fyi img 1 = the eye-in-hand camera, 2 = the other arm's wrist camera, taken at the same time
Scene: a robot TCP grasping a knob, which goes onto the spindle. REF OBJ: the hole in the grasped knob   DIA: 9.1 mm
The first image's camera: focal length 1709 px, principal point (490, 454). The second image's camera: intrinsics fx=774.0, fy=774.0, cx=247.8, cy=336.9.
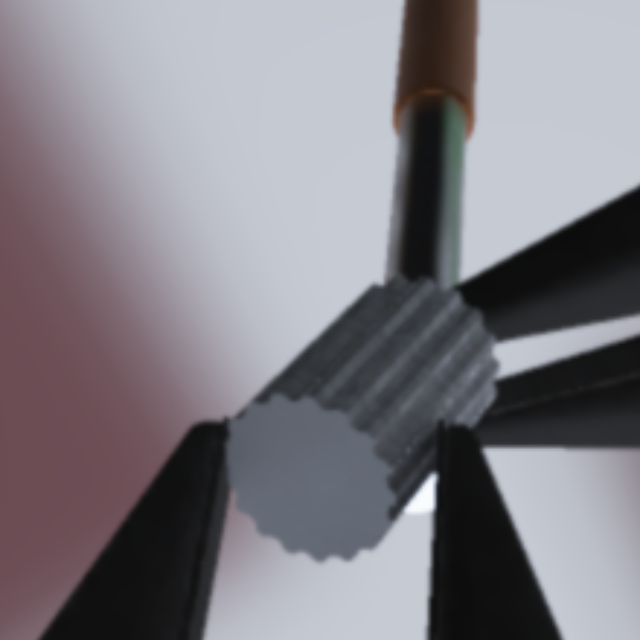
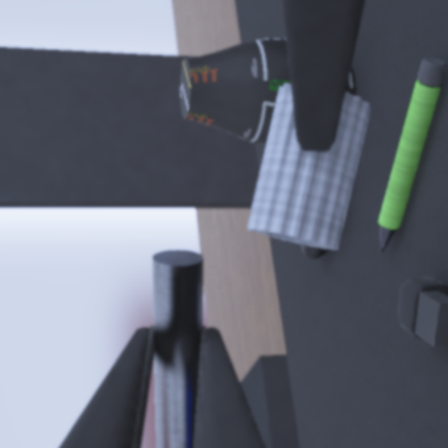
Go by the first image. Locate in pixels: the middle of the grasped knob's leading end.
(421, 353)
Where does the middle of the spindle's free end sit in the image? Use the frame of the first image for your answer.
(409, 479)
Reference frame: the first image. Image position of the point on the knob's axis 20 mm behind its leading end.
(325, 460)
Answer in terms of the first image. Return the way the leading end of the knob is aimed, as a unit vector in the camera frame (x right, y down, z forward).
[0.36, -0.48, 0.81]
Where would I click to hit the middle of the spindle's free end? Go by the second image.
(177, 257)
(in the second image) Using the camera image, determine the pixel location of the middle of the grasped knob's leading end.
(292, 239)
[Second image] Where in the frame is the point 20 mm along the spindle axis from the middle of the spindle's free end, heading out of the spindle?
(176, 138)
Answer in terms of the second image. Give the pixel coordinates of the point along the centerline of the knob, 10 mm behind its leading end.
(306, 179)
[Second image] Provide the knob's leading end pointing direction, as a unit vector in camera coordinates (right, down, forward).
[-0.22, 0.97, 0.07]
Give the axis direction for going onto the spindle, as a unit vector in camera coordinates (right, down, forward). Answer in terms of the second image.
[-0.03, 0.91, 0.41]
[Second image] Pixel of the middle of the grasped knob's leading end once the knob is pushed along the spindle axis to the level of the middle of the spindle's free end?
(290, 267)
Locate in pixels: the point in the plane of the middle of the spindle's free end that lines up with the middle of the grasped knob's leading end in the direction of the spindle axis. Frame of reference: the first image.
(423, 321)
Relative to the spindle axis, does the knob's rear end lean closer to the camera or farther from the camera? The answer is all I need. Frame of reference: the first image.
Closer
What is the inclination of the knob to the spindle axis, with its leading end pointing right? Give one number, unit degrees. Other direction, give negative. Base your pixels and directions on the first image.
21
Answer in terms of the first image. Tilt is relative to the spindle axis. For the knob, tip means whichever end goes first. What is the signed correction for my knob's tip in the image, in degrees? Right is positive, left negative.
-21°
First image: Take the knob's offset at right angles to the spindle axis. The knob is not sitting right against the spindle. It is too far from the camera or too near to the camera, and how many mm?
Too near to the camera, by 20 mm.
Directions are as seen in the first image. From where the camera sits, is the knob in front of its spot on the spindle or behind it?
in front
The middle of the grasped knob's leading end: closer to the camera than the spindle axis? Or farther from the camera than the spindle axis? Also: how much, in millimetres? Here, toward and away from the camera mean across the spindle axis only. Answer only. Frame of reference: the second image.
Closer, 4 mm
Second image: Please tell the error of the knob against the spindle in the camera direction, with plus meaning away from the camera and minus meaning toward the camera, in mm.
-4 mm
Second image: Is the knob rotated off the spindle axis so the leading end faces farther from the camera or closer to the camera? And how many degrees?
Closer, 20°
